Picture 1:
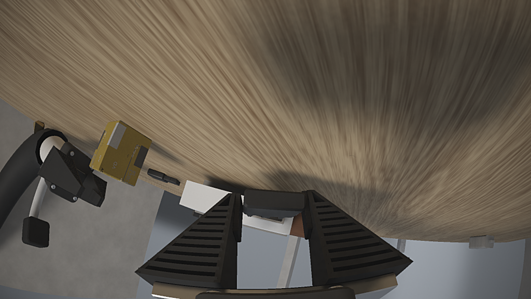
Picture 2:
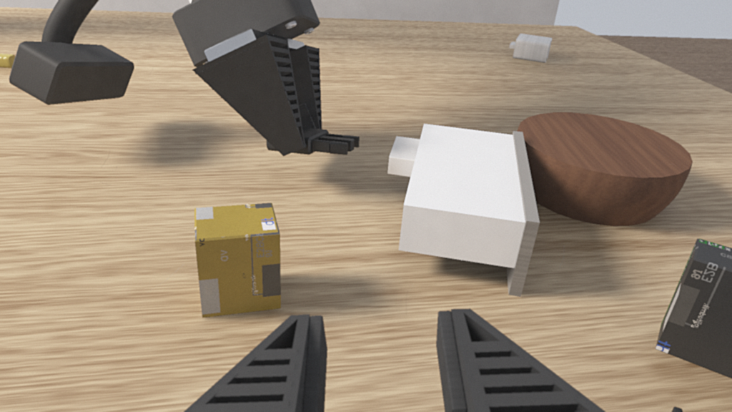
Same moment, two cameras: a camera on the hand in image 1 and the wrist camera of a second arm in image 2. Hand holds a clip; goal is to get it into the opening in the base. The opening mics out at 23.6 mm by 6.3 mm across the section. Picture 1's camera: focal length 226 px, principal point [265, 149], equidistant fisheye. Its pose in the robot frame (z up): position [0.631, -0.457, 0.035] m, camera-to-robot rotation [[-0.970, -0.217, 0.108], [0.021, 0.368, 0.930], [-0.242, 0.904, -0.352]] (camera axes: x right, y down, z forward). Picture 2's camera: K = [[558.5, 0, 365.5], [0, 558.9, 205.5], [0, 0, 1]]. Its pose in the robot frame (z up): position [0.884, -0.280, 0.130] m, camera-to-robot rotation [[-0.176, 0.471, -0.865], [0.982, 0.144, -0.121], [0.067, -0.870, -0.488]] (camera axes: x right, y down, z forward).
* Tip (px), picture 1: [265, 213]
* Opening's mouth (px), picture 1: [266, 213]
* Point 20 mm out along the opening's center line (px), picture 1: [265, 210]
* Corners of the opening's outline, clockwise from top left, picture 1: [250, 204], [284, 212], [282, 221], [248, 213]
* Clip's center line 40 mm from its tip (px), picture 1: [275, 199]
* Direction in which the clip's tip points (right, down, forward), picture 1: [-0.11, 0.41, 0.90]
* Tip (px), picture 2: [353, 145]
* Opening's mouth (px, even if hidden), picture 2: [392, 154]
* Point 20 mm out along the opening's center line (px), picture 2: [351, 148]
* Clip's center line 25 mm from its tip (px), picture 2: [305, 140]
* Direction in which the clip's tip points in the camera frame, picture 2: [0.96, 0.13, -0.26]
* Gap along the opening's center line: 19.4 mm
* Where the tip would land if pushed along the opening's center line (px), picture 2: [392, 150]
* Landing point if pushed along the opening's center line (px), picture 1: [265, 216]

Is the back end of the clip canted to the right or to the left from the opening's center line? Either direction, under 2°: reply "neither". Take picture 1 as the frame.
Right

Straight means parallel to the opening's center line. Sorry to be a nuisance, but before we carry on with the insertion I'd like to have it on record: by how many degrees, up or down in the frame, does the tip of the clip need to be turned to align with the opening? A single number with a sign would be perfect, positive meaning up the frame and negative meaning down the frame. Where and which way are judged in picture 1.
+3°

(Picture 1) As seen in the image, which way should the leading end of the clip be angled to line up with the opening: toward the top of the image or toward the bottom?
top

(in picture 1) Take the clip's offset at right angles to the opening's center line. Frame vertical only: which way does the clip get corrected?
Toward the top

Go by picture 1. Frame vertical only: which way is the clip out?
Toward the bottom

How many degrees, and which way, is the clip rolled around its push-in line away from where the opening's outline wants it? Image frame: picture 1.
11° counterclockwise.

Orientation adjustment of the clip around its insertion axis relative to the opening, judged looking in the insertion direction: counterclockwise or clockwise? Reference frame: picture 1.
clockwise

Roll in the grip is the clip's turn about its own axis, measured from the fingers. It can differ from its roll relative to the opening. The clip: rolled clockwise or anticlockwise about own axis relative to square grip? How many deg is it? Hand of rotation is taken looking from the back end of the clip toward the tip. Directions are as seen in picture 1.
Clockwise, 5°

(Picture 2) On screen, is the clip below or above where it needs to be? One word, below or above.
above

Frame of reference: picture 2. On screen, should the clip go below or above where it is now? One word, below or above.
below
